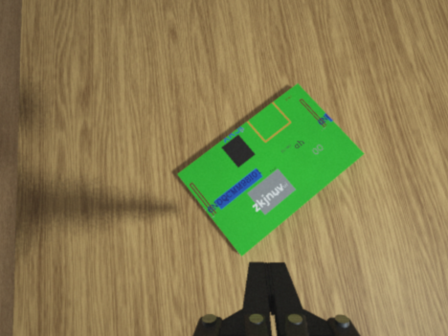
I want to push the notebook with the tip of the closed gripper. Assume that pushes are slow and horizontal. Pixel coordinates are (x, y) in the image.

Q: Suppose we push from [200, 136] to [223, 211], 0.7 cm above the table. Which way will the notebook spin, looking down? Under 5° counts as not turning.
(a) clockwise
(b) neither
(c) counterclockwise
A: c
